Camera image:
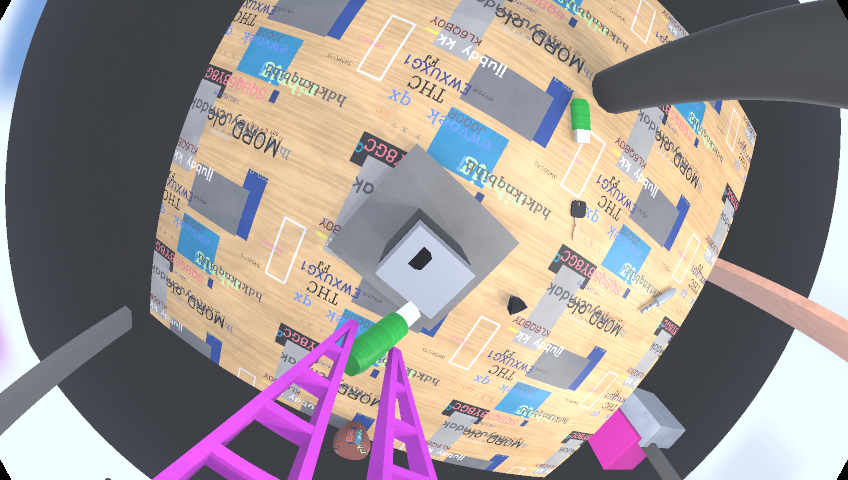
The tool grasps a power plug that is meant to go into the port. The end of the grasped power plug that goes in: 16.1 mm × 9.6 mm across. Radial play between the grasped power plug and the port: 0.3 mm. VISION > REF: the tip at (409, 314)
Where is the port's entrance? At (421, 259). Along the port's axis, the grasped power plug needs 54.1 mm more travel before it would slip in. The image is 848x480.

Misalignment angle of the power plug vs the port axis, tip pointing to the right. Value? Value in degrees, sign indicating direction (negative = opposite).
33

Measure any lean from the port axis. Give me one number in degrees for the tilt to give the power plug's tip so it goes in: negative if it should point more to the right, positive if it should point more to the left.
+33°

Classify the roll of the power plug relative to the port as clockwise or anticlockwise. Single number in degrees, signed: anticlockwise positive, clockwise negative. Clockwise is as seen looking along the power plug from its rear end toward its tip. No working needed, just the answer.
5

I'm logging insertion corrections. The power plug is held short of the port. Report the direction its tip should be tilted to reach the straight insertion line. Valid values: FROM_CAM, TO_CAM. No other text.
FROM_CAM

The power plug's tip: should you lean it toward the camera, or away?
away

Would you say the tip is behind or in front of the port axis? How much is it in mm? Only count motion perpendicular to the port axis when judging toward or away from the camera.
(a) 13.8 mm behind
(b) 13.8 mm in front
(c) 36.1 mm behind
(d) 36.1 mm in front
a

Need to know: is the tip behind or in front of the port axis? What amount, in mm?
13.8 mm behind
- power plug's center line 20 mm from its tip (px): (386, 333)
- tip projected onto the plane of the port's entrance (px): (411, 278)
